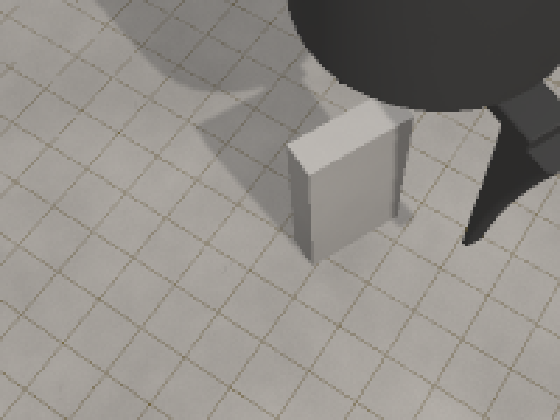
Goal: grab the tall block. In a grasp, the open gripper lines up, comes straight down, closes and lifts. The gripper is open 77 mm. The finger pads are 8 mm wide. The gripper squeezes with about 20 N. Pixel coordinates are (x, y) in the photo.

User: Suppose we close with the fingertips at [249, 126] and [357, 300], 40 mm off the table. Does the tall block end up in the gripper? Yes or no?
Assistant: Yes
